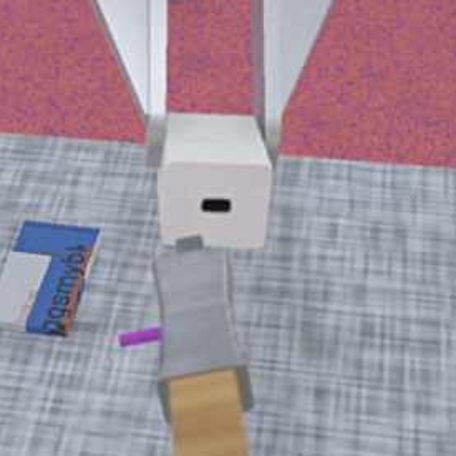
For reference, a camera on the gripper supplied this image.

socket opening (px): [216, 205]
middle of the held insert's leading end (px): [189, 241]
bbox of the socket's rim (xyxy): [202, 199, 230, 211]
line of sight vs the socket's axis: 22°
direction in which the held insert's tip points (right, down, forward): [0.02, -0.52, 0.86]
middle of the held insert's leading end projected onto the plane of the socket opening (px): [180, 172]
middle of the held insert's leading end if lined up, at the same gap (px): [230, 278]
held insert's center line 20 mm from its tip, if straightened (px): [198, 310]
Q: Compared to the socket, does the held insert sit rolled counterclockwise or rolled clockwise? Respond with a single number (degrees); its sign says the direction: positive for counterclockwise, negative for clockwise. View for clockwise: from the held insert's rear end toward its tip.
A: 15
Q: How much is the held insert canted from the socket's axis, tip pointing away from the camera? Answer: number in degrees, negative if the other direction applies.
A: -4
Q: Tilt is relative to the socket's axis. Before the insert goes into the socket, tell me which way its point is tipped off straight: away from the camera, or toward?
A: Toward
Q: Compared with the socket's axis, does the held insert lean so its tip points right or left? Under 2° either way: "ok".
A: ok
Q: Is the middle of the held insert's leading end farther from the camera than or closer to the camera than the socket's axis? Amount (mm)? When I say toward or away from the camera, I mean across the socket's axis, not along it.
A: 6 mm closer
